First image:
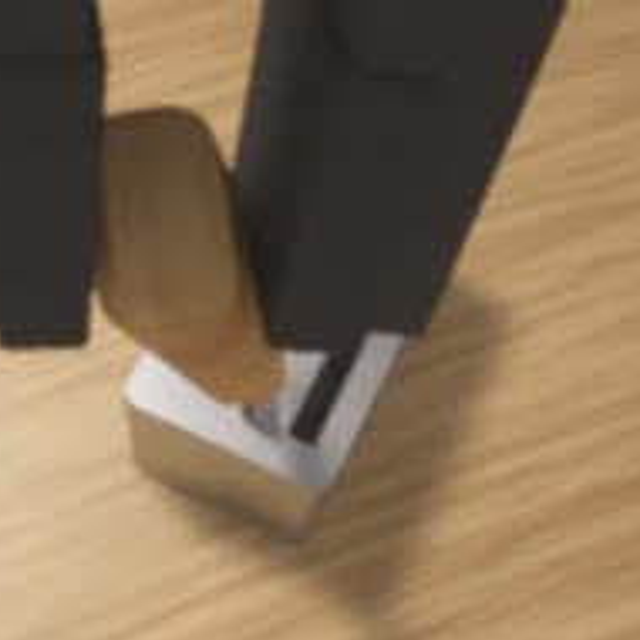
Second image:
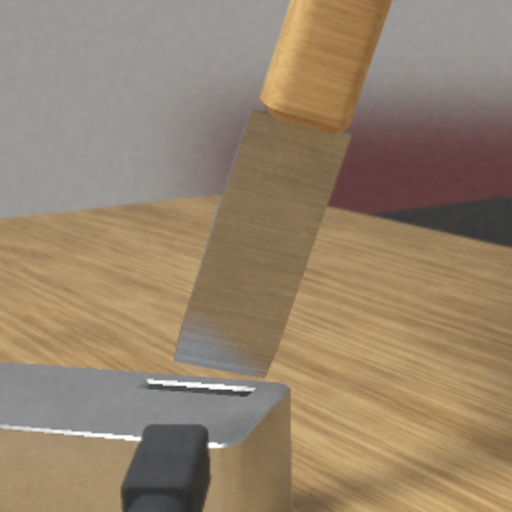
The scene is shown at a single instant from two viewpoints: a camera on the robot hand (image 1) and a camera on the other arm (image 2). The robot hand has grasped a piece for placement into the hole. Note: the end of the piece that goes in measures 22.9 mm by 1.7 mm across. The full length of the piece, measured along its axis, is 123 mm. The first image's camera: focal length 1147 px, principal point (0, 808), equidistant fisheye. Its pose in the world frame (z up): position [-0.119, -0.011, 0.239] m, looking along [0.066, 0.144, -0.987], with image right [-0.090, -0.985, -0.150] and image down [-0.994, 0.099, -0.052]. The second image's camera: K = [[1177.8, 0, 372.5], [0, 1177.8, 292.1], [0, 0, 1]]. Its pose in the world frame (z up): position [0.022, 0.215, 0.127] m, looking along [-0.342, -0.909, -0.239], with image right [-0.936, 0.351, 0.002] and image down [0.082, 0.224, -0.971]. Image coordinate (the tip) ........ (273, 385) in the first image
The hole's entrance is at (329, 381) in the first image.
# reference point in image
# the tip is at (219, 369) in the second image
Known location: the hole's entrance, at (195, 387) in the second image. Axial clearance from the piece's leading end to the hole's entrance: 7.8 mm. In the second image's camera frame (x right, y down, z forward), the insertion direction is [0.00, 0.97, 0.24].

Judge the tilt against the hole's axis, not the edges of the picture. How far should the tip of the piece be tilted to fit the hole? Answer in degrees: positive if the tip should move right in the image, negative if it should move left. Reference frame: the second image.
+18°

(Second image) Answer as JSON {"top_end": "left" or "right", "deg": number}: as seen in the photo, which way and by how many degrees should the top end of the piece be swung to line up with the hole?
{"top_end": "left", "deg": 18}

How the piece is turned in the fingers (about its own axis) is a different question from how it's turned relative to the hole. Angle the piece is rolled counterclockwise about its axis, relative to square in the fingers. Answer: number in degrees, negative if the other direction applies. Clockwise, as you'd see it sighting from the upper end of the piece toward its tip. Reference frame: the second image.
5

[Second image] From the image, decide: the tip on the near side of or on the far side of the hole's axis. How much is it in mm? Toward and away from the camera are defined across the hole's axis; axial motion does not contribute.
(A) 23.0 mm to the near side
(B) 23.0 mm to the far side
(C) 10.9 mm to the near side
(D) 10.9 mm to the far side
C

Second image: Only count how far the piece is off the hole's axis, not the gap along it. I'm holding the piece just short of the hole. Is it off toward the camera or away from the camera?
It's off toward the camera.

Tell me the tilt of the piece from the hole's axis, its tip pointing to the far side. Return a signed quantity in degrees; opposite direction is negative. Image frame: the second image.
8

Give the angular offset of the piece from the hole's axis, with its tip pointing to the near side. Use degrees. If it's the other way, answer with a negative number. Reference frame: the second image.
-8

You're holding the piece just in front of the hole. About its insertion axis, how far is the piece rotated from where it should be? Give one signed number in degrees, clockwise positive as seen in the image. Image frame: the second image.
-31°

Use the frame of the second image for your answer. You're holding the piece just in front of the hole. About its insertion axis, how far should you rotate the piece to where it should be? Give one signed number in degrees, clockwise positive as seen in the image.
+31°

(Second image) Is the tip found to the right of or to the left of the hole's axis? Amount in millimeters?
Right, 5.7 mm

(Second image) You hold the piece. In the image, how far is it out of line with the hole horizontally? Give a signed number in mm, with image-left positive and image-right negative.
-5.7 mm

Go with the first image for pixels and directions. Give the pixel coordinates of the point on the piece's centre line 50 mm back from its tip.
(246, 345)

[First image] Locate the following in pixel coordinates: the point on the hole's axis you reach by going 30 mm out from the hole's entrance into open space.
(350, 308)

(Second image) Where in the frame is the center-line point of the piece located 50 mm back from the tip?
(286, 167)

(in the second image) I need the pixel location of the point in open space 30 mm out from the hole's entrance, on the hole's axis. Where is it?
(191, 265)

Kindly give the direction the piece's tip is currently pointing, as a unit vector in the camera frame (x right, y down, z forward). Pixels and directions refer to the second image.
[-0.33, 0.89, 0.30]

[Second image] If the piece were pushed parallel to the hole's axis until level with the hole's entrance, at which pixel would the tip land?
(220, 401)

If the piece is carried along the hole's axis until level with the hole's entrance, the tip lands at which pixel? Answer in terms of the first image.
(270, 402)
